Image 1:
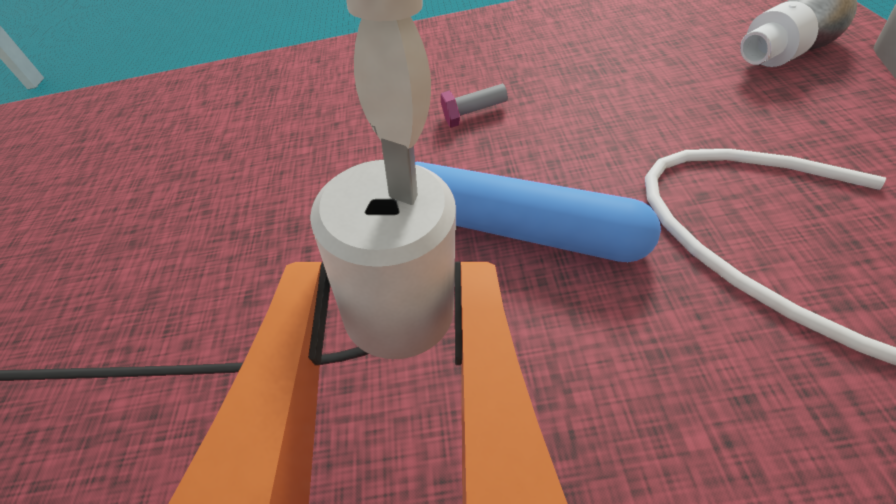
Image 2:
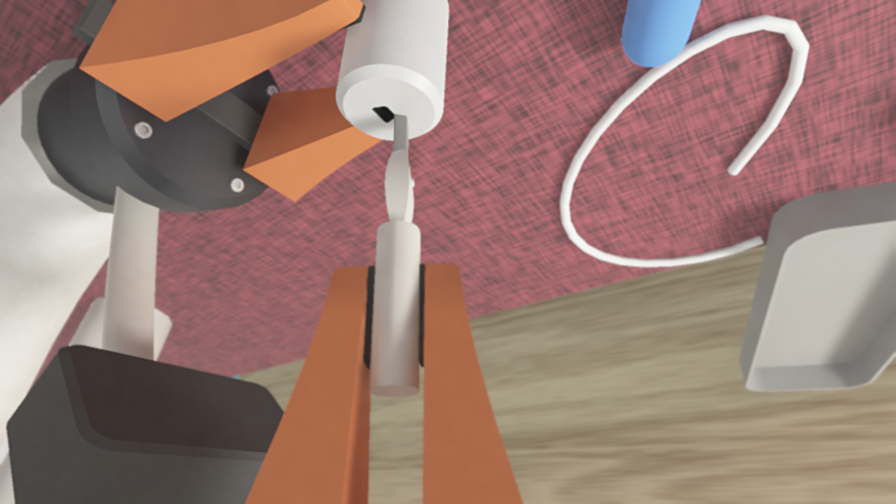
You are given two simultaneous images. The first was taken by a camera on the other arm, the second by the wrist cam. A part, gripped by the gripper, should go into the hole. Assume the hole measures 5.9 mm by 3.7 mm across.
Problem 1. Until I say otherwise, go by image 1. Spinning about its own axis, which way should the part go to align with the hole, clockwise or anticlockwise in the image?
It should go anticlockwise.
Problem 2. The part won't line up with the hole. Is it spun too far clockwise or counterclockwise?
It's spun 29° too far clockwise.
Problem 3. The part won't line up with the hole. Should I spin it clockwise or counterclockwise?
Spin it 29° counterclockwise.
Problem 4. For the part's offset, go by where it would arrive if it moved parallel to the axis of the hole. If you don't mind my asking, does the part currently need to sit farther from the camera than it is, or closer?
closer
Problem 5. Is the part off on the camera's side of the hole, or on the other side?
the other side
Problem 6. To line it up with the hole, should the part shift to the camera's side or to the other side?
the camera's side
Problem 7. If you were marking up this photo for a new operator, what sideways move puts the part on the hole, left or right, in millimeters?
Left, 4 mm
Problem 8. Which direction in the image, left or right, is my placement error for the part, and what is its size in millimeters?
Right, 4 mm
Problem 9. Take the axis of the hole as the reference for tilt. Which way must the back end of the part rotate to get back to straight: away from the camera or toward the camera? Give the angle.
Toward the camera, 5°
